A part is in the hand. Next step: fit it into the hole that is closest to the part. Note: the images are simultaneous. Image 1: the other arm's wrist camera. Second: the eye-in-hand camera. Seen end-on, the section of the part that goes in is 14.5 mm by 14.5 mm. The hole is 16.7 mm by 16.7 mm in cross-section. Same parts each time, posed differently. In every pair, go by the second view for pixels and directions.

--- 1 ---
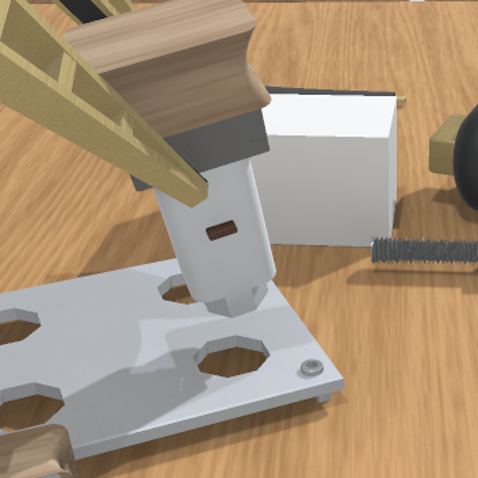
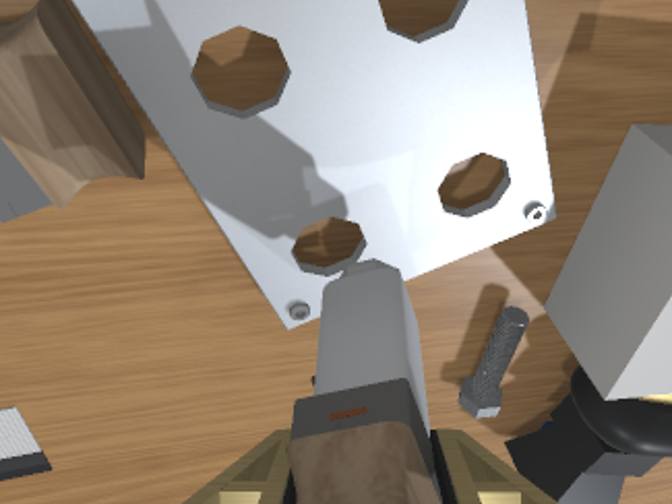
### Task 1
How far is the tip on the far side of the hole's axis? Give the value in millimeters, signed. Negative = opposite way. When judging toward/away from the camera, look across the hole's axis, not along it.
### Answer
+3

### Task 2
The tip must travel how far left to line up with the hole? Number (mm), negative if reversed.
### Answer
+6

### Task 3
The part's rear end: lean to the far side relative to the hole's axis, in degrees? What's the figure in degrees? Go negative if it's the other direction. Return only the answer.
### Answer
-9

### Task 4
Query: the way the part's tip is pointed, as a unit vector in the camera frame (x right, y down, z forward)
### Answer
[0.02, -0.54, 0.84]

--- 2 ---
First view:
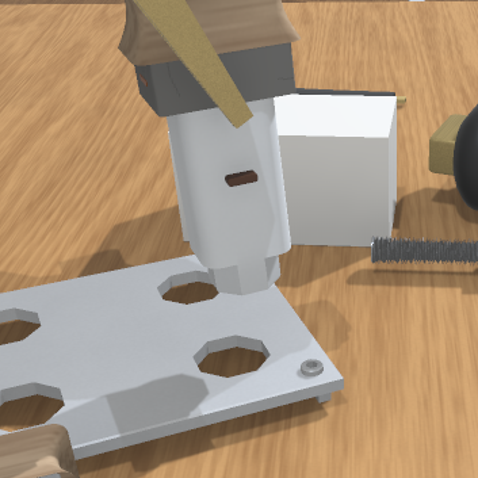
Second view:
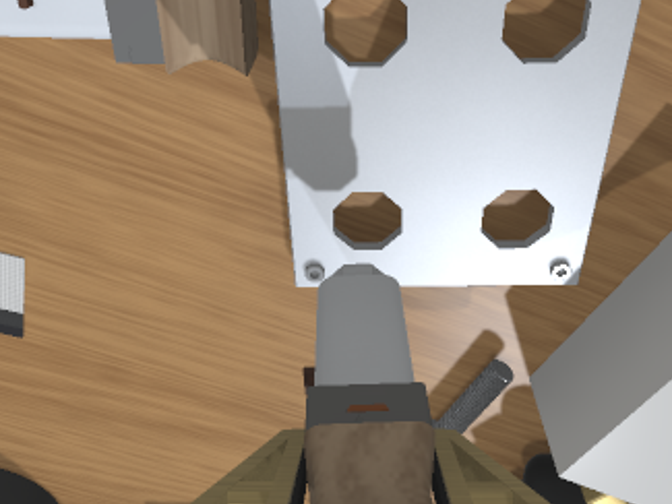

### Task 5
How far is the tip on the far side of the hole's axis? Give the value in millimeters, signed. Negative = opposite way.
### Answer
+5

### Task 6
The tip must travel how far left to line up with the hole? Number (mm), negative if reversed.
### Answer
-2

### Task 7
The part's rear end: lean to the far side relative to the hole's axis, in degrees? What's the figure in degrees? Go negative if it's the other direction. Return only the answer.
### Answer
-2

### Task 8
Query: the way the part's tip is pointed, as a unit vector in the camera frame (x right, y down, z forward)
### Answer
[-0.02, -0.51, 0.86]

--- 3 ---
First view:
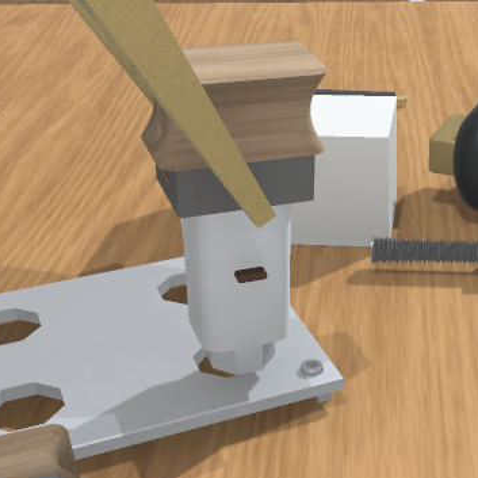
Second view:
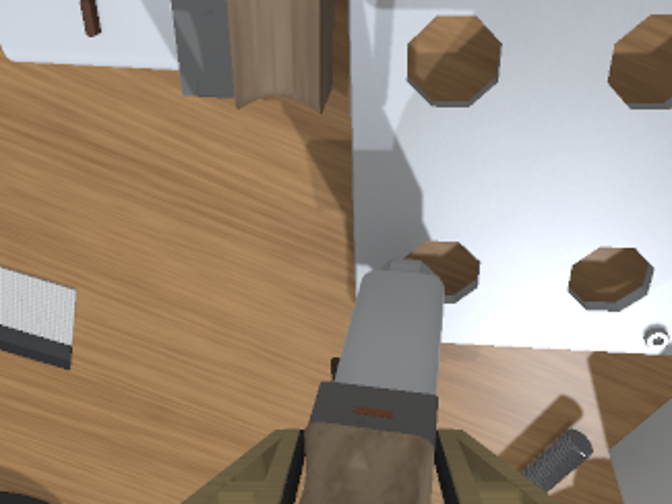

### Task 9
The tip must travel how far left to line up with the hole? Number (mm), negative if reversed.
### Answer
-7

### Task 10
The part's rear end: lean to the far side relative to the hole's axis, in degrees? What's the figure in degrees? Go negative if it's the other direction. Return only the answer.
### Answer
+3

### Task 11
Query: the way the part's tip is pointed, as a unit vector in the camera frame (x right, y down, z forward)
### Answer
[0.19, -0.55, 0.82]

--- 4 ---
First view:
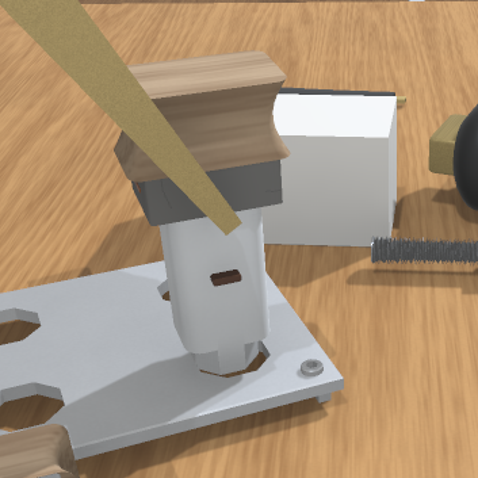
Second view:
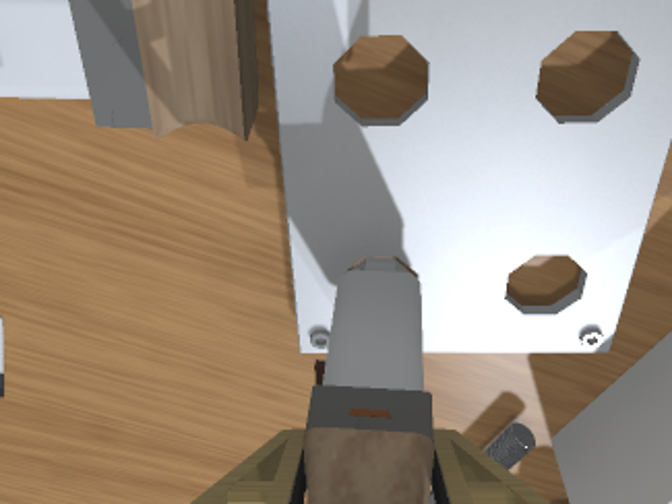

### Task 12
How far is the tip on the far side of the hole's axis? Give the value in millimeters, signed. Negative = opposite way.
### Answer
-2

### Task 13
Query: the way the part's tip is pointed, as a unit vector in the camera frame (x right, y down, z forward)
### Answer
[0.09, -0.55, 0.83]

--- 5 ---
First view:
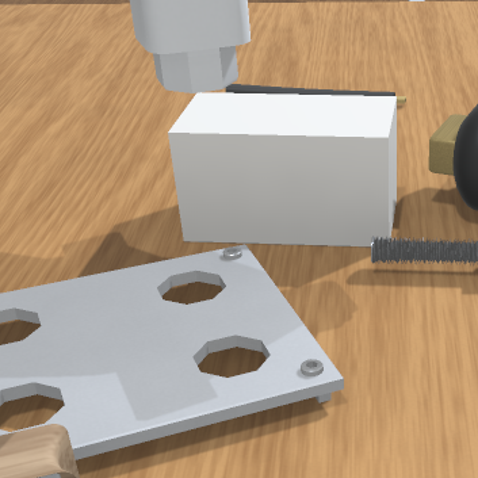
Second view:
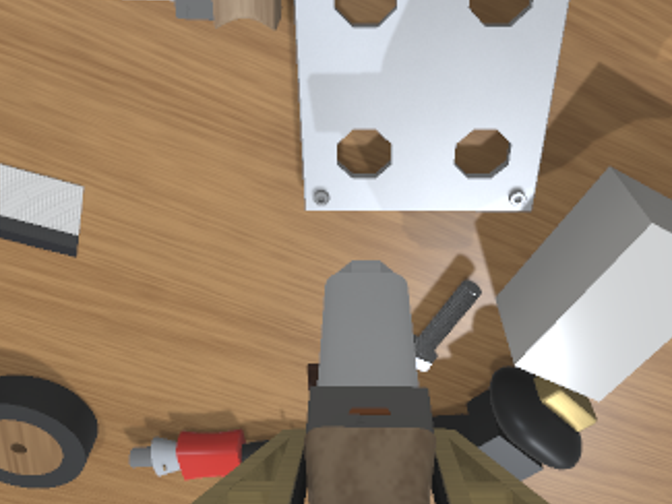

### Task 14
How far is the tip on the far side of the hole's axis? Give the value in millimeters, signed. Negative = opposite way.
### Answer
0

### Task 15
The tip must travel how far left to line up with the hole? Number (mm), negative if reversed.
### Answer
0

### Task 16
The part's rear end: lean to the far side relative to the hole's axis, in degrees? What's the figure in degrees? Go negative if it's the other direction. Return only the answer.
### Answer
0

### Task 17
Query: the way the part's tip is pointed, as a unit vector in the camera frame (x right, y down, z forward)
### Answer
[0.02, -0.54, 0.84]
